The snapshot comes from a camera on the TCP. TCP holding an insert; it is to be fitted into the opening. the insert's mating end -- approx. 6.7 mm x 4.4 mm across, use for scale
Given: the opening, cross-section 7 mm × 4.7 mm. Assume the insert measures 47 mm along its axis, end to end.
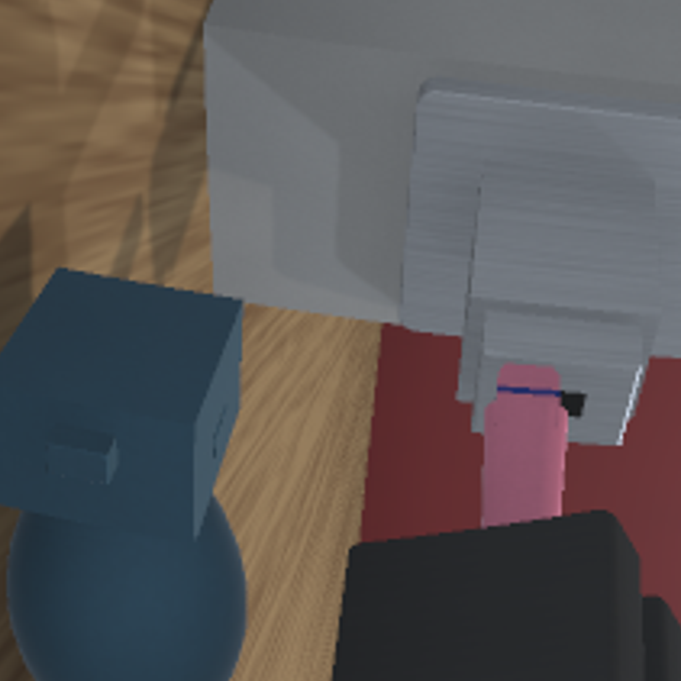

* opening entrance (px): (553, 402)
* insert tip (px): (528, 373)
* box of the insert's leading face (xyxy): [504, 363, 552, 384]
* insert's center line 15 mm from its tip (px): (522, 487)
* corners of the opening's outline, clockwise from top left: (526, 387), (587, 393), (581, 417), (521, 411)
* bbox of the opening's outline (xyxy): [521, 387, 587, 417]
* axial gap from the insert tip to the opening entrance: 2 mm
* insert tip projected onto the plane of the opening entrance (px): (529, 357)
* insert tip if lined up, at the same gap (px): (553, 418)
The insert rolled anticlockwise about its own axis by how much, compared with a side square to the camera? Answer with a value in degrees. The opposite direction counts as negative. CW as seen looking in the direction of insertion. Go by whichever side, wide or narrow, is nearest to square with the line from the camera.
-2
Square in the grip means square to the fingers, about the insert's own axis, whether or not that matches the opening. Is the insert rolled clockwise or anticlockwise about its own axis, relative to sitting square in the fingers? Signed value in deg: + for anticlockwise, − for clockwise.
-23
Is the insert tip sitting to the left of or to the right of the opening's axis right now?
left
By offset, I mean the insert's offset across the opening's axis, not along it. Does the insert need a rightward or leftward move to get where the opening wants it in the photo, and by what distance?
Rightward, 3 mm
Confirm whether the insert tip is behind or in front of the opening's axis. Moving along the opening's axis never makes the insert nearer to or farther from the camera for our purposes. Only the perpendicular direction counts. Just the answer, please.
in front
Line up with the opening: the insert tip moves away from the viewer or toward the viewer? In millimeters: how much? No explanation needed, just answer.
away, 8 mm
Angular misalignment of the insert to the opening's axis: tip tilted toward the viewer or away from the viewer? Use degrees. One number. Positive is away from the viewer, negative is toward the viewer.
-3
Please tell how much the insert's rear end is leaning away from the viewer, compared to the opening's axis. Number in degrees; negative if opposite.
3
